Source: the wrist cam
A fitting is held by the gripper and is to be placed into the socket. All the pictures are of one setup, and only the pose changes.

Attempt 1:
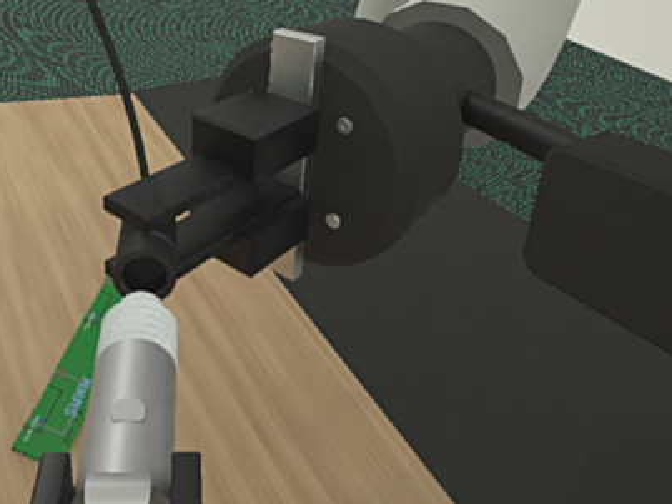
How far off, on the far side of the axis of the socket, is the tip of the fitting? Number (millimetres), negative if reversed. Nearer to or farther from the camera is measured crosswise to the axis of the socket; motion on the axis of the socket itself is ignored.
0.1
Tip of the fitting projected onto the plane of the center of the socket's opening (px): [144, 278]

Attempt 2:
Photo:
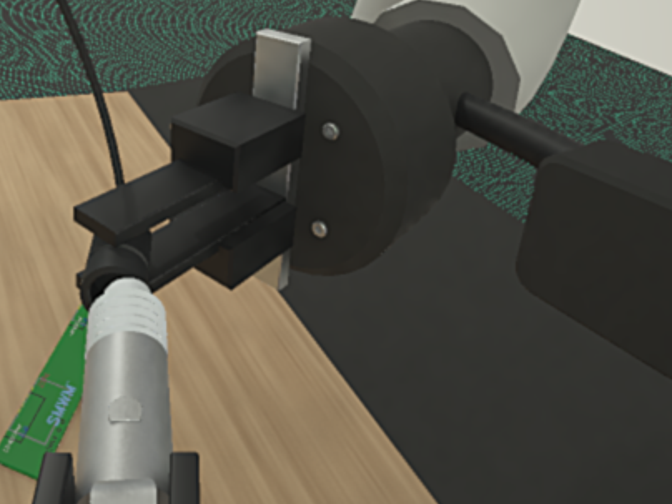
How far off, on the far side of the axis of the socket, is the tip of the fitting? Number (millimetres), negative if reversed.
-3.3
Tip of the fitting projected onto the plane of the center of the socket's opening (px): [128, 284]

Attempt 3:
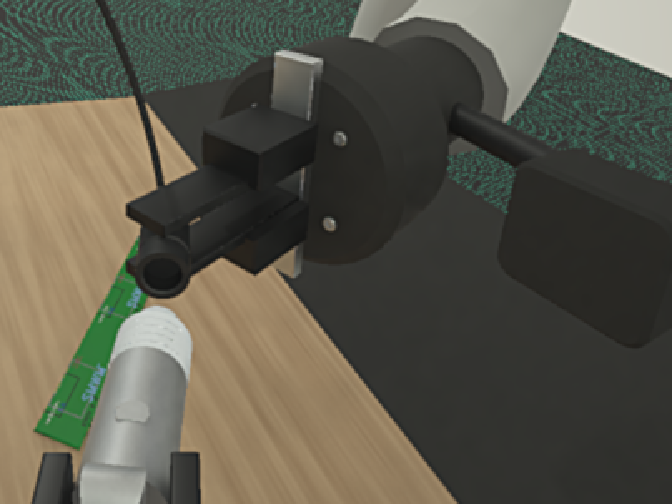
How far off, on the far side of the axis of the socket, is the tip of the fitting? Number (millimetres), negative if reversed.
-9.4
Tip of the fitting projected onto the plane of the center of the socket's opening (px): [162, 246]

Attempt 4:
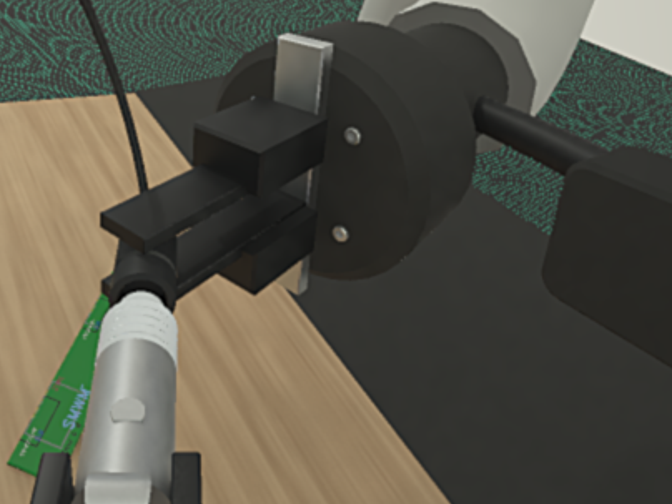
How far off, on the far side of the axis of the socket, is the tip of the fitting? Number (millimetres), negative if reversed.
0.0
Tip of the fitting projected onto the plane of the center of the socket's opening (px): [142, 301]

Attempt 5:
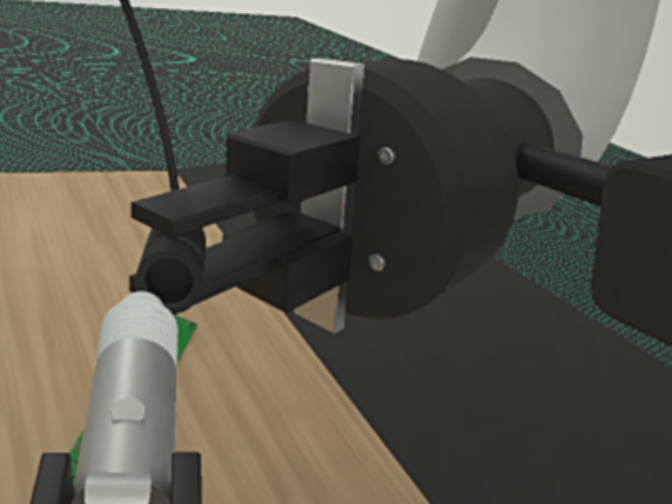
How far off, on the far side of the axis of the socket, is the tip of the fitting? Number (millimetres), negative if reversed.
6.0
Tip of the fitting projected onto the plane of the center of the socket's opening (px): [143, 302]

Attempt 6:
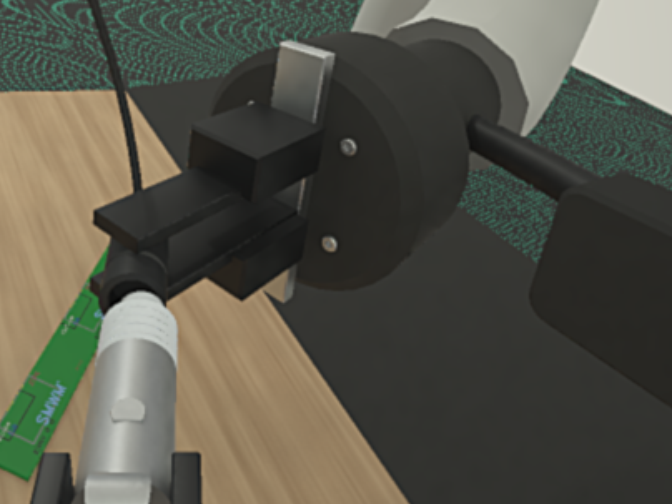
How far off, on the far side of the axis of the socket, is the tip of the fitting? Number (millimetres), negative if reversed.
0.5
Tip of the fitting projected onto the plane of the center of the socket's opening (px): [142, 304]

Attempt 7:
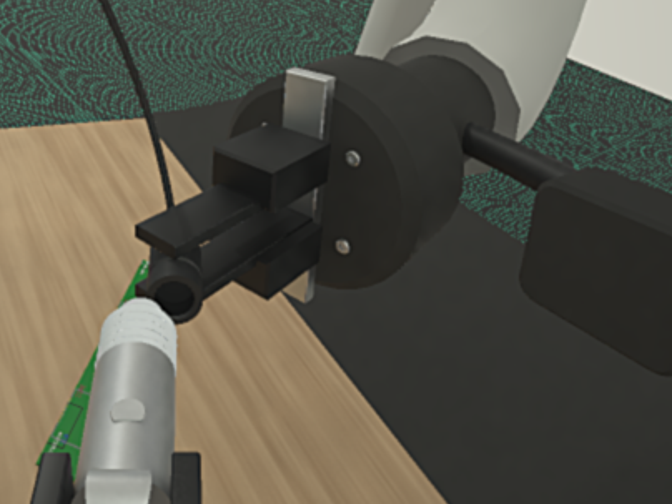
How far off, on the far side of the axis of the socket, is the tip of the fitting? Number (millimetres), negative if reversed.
-12.2
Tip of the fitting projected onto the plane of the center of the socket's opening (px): [146, 258]

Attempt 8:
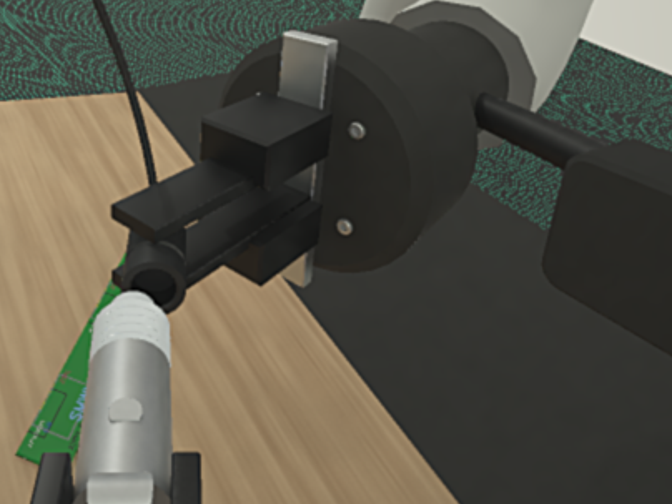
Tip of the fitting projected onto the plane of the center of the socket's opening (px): [135, 289]
